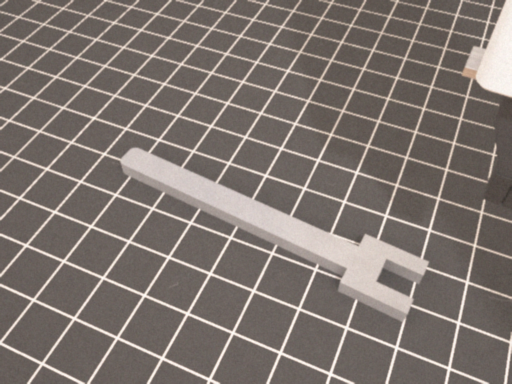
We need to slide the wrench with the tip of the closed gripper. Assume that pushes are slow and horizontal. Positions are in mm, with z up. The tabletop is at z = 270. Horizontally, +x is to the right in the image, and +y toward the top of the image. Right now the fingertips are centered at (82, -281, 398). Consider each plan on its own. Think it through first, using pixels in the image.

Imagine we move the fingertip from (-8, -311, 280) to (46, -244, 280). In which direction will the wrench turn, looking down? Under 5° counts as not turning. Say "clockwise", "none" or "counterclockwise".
Center of mass: (271, 225)
Path: (336, 324) to (393, 248)
Looking along the push, its line passes 95 mm right of the center of mass.
Pushing on the right turns it counterclockwise.
Answer: counterclockwise

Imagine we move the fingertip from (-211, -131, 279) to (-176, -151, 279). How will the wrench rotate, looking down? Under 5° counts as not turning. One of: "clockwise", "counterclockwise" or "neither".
Center of mass: (271, 225)
Path: (108, 149) to (142, 165)
Looking along the push, its line passes 1 mm right of the center of mass.
That leaves almost no lever to turn it.
Answer: neither

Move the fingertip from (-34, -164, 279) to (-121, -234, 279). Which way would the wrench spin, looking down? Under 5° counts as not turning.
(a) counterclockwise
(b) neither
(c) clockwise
Center of mass: (271, 225)
Path: (292, 176) to (193, 238)
Looking along the push, its line passes 29 mm right of the center of mass.
Pushing on the right turns it counterclockwise.
Answer: a

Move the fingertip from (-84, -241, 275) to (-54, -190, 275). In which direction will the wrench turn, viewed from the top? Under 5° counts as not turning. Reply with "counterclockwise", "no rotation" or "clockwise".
Center of mass: (271, 225)
Path: (238, 248) to (271, 200)
Looking along the push, its line passes 13 mm left of the center of mass.
Pushing on the left turns it clockwise.
Answer: clockwise

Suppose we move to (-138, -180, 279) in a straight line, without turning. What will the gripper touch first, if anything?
Path of the gripper's tip: (503, 194) to (178, 189)
Height above the table: 128 mm to 9 mm
After 258 mm, a finger hits the wrench at (195, 197).
Answer: The wrench

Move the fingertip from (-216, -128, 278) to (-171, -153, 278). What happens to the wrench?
Center of mass: (271, 225)
Path: (103, 147) to (146, 167)
The line of the push goes through the center of mass.
That leaves almost no lever to turn it.
Answer: It slides along with almost no turn.
